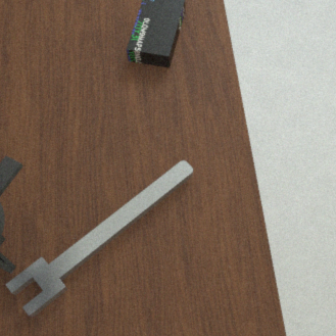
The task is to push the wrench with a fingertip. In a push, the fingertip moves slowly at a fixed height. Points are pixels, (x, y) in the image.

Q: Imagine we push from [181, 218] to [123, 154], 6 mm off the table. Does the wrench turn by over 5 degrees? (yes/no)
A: yes
